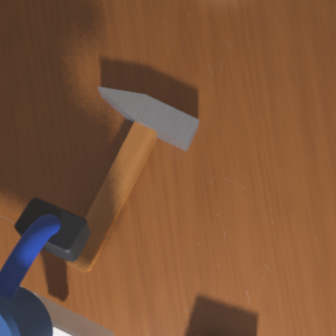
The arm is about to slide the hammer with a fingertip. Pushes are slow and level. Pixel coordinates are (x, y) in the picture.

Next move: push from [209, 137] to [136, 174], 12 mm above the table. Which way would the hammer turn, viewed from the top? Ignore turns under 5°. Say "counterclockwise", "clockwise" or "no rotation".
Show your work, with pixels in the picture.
In the picture, it goes mostly left.
The center of mass is at [151, 125].
The push's line passes below the center of mass.
Pushing left, below the center of mass, turns it clockwise.
Answer: clockwise
